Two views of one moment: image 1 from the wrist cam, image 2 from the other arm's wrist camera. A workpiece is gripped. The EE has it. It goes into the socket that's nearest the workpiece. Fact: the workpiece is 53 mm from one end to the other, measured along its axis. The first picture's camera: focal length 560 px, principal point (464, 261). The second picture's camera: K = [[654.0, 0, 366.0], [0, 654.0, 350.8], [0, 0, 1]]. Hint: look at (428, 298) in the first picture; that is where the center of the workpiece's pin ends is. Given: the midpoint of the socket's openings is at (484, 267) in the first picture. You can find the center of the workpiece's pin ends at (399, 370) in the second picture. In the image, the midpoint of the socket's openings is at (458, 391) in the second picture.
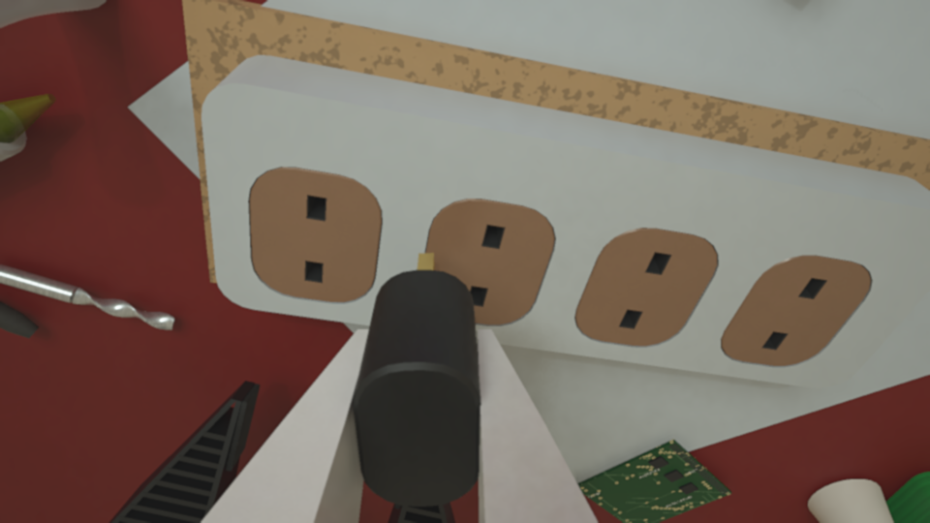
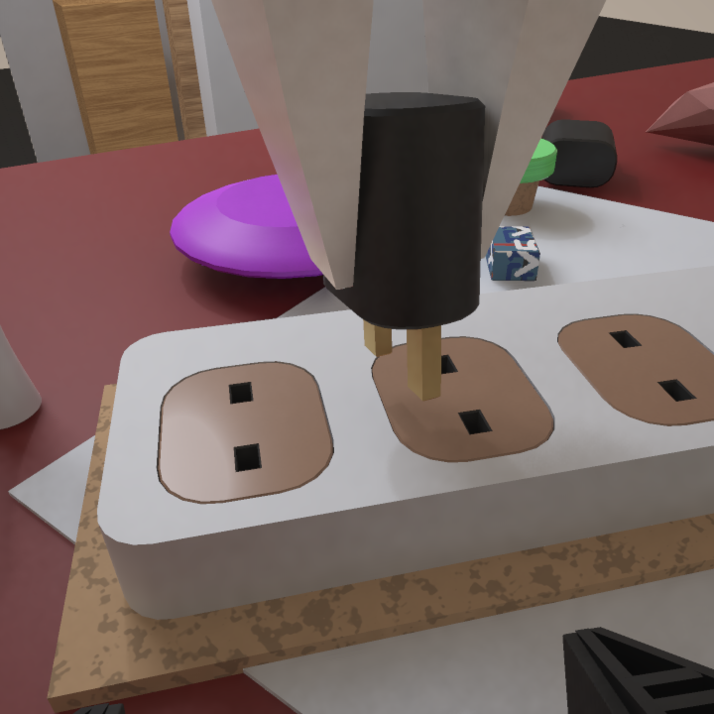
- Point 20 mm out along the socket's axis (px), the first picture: (486, 314)
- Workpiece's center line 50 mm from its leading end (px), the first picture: (419, 430)
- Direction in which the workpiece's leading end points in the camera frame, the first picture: [-0.03, -0.46, 0.89]
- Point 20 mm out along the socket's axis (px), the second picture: (464, 316)
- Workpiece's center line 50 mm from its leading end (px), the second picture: (392, 119)
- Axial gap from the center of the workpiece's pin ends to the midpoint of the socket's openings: 12 mm
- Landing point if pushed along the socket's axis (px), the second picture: (398, 413)
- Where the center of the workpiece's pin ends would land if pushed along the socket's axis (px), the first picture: (430, 272)
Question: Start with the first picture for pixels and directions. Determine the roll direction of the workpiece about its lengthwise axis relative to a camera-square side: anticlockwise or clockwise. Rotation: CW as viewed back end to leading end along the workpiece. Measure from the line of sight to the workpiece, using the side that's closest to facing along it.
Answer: Anticlockwise
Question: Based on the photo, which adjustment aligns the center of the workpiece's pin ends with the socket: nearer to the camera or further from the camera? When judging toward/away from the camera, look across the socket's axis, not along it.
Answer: Nearer
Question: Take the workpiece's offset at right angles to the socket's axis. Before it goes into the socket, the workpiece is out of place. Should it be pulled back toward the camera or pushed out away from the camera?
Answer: Pulled back
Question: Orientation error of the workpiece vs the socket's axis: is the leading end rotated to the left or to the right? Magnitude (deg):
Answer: Left, 1 degree
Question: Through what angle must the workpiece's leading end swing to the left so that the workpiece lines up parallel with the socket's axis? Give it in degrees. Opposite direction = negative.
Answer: -1
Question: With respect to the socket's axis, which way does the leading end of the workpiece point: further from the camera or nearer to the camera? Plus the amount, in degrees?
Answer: Further, 9 degrees
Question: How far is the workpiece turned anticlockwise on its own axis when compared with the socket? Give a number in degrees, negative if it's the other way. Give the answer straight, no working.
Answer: +11
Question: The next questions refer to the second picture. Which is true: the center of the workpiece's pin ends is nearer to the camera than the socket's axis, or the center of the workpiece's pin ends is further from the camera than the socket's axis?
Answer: Nearer
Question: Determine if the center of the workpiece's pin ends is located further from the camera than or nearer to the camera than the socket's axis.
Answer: Nearer
